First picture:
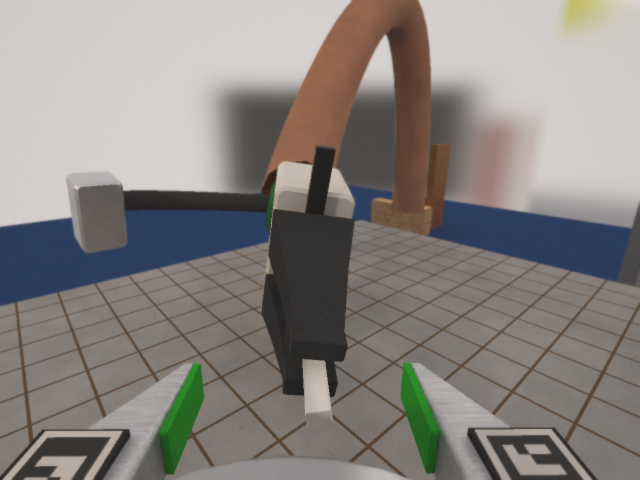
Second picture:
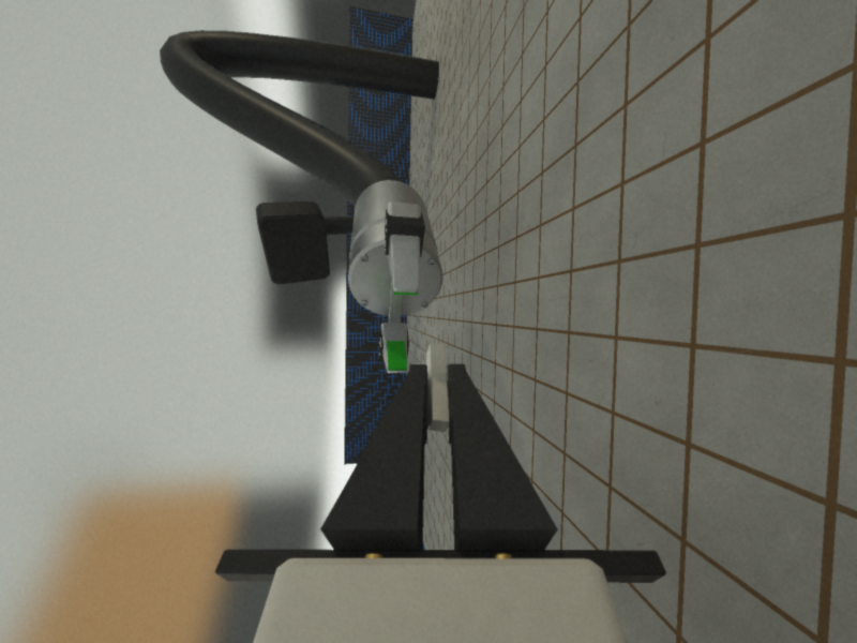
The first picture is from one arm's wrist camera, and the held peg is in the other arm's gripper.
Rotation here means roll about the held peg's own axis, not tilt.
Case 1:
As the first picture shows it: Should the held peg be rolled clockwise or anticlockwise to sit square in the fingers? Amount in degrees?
clockwise, 16 deg
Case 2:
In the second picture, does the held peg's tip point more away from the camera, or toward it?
away
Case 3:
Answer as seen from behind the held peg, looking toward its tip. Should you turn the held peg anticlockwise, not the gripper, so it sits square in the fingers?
yes
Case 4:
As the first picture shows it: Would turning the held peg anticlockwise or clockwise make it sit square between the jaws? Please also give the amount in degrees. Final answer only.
clockwise, 16 deg
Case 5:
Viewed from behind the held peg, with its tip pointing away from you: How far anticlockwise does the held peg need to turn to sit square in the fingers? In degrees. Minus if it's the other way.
16
